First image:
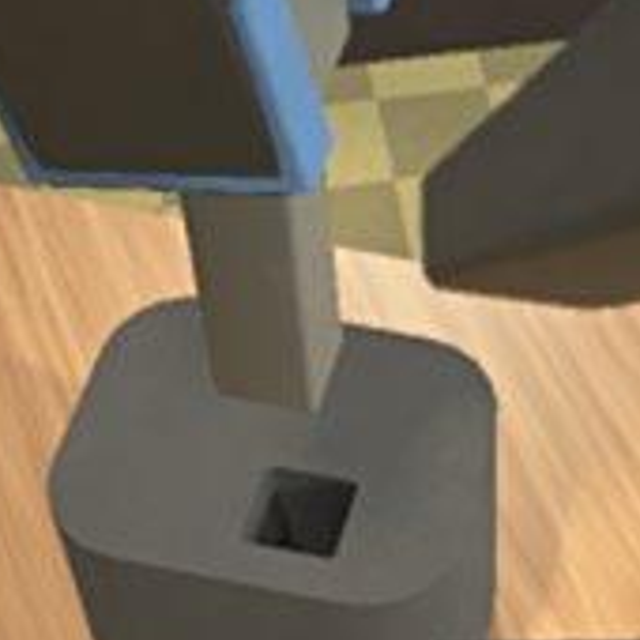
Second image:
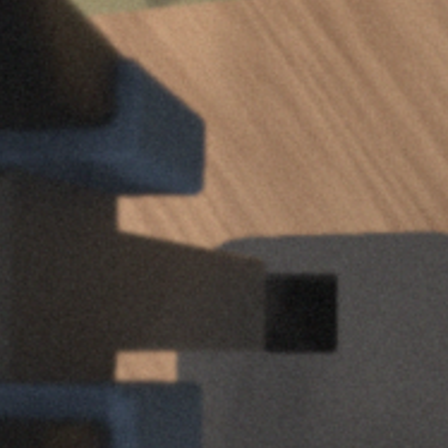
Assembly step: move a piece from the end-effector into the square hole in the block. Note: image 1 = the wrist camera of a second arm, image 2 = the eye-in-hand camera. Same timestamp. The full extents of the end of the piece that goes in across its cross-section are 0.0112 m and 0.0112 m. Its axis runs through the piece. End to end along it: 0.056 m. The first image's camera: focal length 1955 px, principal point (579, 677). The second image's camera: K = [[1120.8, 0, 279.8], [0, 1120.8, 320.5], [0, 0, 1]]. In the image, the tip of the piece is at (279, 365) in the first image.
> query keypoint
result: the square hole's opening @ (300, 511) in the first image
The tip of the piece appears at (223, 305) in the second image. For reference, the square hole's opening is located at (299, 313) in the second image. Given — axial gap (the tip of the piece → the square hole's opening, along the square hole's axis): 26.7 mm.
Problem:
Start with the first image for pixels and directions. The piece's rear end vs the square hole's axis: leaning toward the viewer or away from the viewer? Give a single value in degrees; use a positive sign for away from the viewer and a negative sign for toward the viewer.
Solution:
0.0
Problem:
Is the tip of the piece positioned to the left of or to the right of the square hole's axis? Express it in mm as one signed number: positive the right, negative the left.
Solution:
0
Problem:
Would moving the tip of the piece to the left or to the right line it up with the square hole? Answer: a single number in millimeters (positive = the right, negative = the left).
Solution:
0
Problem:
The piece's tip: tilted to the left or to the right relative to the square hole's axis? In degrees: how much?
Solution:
0.0°
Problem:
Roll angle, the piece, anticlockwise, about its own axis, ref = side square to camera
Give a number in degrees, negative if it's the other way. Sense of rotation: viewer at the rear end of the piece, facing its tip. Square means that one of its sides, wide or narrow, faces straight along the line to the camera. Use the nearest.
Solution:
-22.3
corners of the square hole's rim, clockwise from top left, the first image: (266, 464), (360, 482), (334, 560), (238, 541)
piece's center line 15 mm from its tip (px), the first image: (265, 267)
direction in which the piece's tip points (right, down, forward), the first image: [-0.04, 0.51, 0.86]
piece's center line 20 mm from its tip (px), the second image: (144, 298)
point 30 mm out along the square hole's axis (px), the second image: (211, 305)
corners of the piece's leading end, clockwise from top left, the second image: (181, 259), (266, 258), (265, 352), (180, 351)
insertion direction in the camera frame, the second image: [0.36, 0.02, 0.93]
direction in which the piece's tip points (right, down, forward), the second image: [0.36, 0.02, 0.93]
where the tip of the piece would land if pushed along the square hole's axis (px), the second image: (299, 312)
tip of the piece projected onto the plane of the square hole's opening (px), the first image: (300, 512)
